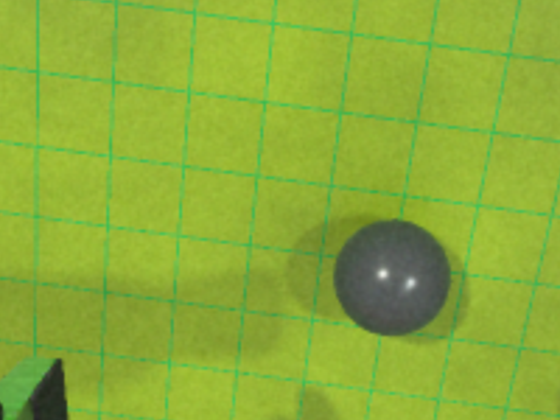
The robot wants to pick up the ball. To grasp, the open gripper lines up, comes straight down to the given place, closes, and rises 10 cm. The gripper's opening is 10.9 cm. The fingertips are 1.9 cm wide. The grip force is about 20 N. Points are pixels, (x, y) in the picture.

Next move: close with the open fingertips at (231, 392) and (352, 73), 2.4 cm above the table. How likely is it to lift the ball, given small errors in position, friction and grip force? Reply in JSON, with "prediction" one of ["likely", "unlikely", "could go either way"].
{"prediction": "unlikely"}
